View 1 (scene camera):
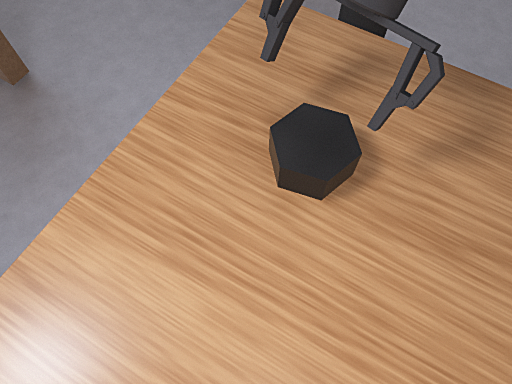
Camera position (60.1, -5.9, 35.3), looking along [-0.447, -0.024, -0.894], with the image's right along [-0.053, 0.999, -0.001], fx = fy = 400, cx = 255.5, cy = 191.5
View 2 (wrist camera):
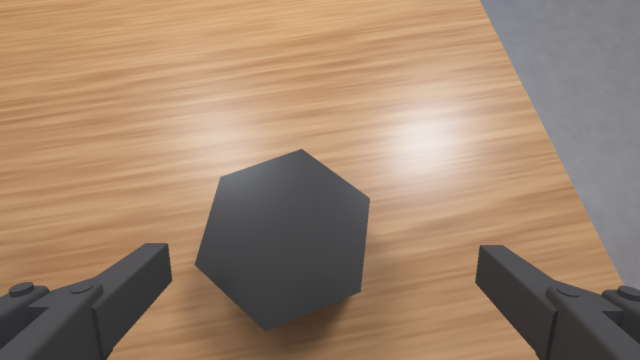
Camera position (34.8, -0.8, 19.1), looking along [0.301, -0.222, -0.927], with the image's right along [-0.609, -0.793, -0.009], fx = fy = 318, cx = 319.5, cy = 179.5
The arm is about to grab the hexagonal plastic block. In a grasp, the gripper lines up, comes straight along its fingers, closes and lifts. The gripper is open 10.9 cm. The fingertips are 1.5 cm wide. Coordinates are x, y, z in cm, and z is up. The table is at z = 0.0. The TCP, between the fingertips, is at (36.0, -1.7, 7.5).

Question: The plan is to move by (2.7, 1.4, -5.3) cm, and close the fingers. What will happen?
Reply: It's held firmly, and lifts cleanly.

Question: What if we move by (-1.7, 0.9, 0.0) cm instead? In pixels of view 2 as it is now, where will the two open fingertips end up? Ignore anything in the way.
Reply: (171, 321) and (499, 323)

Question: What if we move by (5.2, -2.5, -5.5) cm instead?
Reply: (209, 176) and (396, 176)

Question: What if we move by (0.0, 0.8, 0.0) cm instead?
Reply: (149, 277) and (461, 279)

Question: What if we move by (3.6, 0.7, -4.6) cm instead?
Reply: (164, 227) and (374, 228)
